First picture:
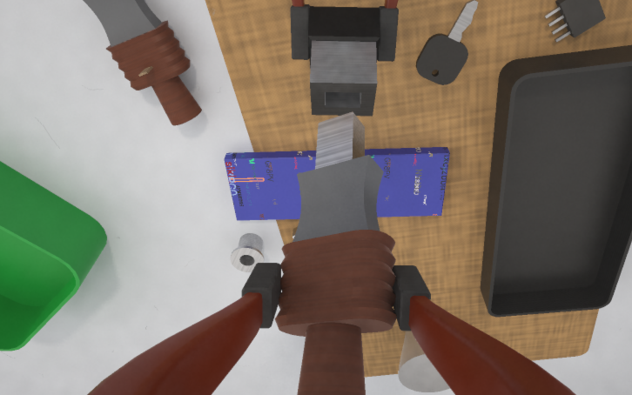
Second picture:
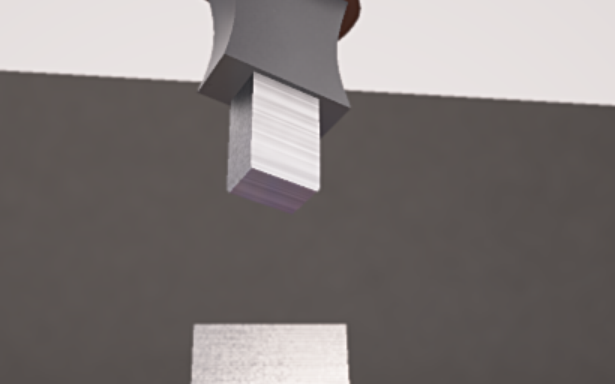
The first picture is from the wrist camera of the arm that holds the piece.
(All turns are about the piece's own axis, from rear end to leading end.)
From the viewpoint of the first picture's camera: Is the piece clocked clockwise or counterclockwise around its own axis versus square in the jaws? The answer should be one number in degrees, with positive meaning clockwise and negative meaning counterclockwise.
-29
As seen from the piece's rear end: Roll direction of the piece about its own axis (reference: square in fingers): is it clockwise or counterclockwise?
Counterclockwise
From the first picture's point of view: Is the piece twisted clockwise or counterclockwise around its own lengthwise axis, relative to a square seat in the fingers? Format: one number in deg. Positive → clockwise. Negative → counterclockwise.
-29
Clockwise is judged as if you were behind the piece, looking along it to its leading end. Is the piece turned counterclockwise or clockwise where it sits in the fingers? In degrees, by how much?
Counterclockwise, 29°
